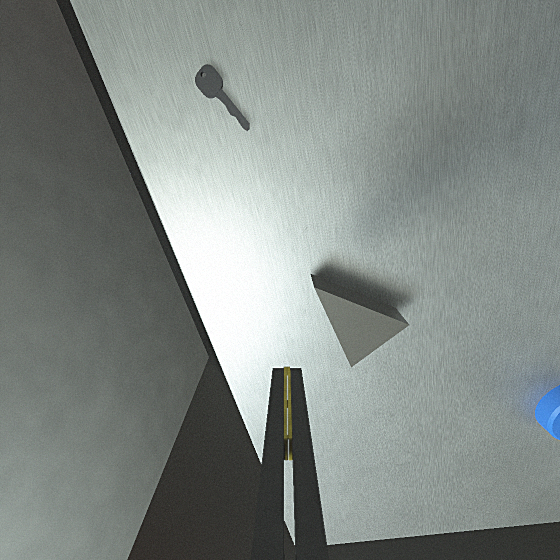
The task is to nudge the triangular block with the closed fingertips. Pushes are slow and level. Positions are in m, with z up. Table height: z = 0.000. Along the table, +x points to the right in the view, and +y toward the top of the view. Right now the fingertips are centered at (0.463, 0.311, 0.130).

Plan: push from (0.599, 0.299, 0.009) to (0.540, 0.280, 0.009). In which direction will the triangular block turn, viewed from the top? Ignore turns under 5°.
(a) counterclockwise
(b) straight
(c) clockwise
c
